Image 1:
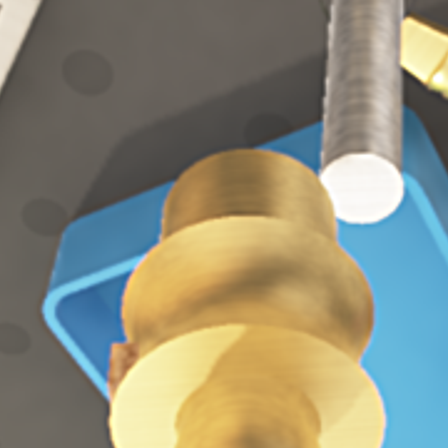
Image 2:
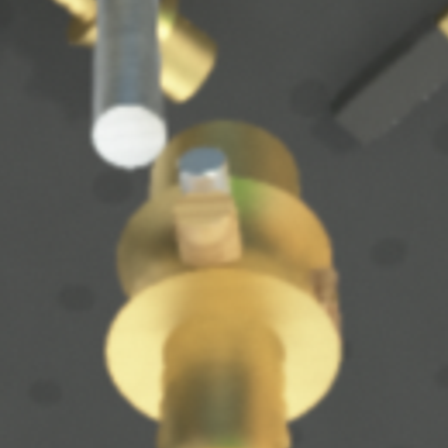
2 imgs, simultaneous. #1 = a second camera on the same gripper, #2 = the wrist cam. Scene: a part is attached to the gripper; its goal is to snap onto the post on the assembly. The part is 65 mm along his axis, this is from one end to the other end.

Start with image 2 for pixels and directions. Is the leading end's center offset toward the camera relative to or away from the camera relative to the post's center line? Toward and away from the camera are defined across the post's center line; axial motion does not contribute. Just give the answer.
away

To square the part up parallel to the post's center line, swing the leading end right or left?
left

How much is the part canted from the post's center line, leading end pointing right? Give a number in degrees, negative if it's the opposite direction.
4.0

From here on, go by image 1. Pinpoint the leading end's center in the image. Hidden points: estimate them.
(249, 220)

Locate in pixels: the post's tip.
(360, 188)

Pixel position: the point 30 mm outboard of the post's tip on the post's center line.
(353, 393)

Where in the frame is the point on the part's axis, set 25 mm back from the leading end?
(248, 398)

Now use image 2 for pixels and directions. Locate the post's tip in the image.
(129, 136)

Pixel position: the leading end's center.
(224, 182)

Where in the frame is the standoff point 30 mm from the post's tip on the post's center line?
(132, 305)

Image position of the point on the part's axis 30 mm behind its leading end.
(223, 367)

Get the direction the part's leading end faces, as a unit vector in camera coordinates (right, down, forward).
[-0.01, -0.73, 0.68]

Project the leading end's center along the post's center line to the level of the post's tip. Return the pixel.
(220, 142)

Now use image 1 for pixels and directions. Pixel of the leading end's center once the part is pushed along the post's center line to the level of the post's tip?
(255, 173)
